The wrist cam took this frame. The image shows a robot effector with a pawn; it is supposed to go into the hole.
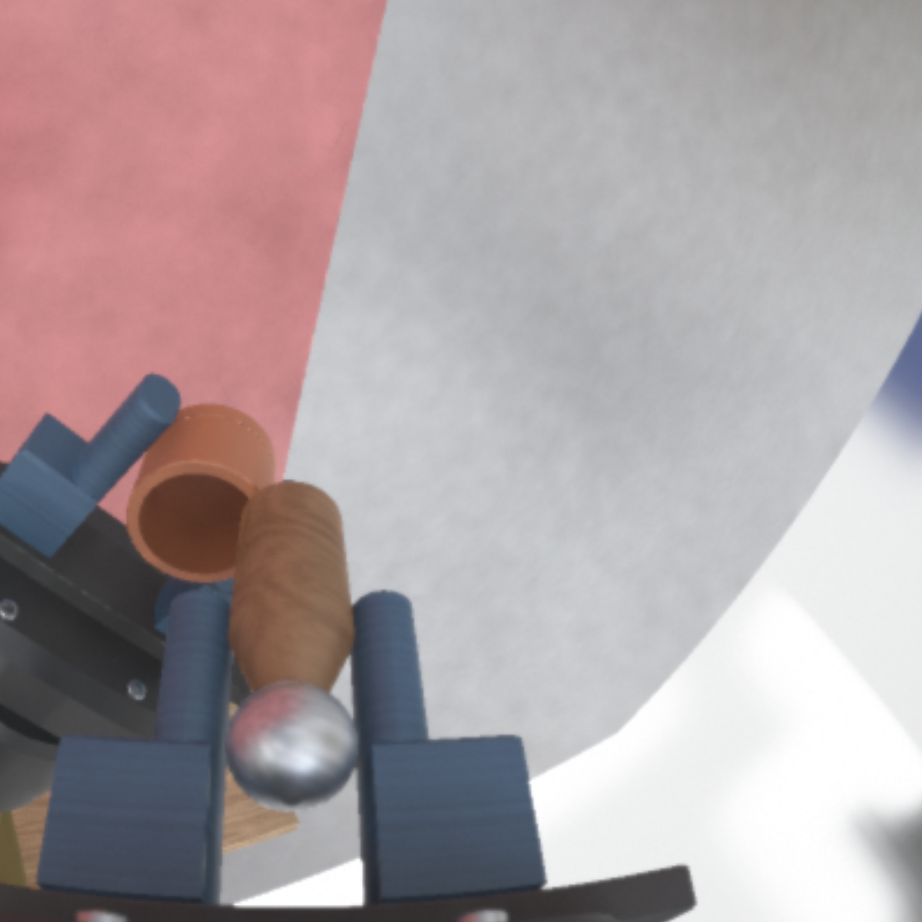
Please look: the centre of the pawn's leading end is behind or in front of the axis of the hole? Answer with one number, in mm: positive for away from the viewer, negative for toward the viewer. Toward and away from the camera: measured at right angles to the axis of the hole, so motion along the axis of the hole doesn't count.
-3.5

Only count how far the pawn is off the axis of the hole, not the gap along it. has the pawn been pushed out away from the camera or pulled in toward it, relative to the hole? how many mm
pulled in toward the camera, 3.5 mm

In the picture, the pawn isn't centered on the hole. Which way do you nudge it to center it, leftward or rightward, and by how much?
Leftward, 16.6 mm

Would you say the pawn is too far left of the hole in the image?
No

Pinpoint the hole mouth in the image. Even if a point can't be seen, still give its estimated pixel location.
(198, 526)

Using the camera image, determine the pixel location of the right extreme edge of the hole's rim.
(259, 532)

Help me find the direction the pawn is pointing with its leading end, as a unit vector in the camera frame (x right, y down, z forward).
[-0.01, -0.51, 0.86]

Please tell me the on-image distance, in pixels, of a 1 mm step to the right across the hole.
5.5

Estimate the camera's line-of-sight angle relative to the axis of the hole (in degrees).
36 degrees

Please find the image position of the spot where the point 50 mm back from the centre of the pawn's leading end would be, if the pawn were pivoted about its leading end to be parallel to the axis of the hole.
(291, 754)

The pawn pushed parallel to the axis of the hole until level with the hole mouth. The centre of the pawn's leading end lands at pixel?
(291, 519)
